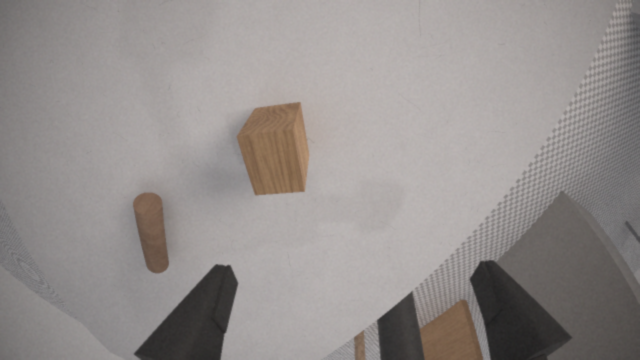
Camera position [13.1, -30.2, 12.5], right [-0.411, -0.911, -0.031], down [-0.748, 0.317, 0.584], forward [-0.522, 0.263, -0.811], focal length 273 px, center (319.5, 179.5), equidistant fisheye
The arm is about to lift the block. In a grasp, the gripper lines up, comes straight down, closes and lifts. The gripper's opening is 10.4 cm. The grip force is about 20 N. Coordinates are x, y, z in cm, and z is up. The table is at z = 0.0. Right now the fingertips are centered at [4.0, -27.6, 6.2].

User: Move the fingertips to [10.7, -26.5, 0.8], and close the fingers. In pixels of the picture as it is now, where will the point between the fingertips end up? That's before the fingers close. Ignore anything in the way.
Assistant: [274, 92]

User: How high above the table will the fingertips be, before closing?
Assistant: 0.8 cm

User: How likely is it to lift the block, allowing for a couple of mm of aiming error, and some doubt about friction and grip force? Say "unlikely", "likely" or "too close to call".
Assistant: too close to call
